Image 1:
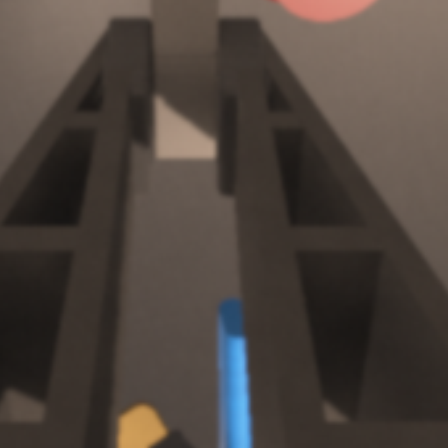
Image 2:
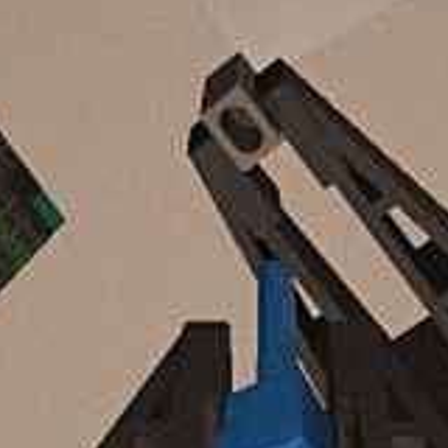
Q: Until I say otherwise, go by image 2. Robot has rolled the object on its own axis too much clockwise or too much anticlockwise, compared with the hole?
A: clockwise
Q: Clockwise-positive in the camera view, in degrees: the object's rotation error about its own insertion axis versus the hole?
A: 10°
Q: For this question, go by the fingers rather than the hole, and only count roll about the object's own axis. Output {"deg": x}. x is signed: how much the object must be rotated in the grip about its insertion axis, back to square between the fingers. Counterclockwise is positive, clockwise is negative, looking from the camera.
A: {"deg": -27}
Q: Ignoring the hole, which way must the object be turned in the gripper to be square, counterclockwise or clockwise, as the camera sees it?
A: It must be turned clockwise in the gripper.
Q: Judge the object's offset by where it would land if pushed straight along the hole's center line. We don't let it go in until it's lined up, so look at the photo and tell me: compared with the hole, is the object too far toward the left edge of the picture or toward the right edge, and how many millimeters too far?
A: Toward the right edge, 5.1 mm
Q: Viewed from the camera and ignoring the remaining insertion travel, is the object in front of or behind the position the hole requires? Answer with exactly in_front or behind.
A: behind
